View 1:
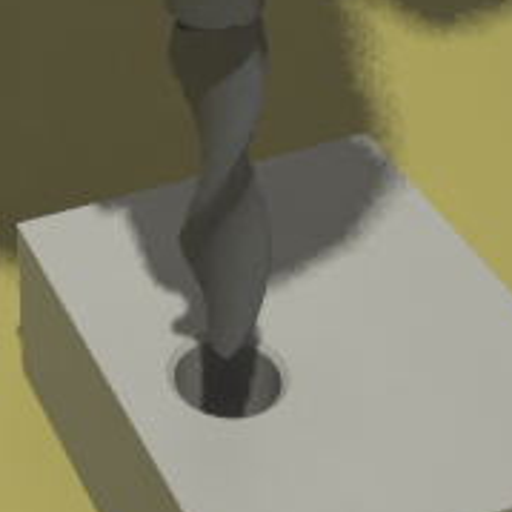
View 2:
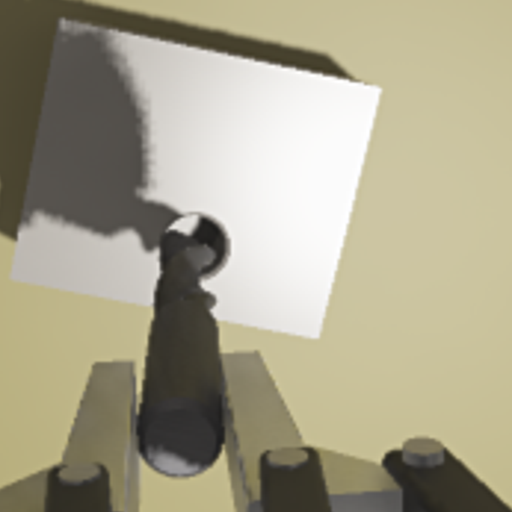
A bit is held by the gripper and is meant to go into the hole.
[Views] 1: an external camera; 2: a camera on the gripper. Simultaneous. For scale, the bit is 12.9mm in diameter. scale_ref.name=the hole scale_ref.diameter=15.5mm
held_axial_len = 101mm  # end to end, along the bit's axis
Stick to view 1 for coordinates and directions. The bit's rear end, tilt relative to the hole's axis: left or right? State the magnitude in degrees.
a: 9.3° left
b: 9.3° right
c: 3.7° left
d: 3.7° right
c

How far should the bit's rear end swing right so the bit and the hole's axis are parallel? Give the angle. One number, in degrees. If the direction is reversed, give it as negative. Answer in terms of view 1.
3.7

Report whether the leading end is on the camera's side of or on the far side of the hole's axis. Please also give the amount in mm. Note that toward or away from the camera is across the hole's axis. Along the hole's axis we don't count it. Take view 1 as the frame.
far side, 2.6 mm

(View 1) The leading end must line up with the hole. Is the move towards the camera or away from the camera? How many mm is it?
towards, 2.6 mm
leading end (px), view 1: [228, 326]
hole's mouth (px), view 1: [227, 373]
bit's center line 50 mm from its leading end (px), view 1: [216, 44]
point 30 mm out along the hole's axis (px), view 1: [235, 216]
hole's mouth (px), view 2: [194, 247]
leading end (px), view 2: [187, 248]
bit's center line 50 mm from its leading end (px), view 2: [184, 320]
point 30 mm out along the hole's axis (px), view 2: [200, 279]
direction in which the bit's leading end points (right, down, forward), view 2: [-0.01, -0.25, 0.97]
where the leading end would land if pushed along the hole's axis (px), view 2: [186, 241]
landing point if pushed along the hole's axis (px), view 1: [226, 360]

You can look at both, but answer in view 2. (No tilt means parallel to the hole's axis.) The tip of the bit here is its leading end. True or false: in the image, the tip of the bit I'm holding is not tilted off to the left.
True

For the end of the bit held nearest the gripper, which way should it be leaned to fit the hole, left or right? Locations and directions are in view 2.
right
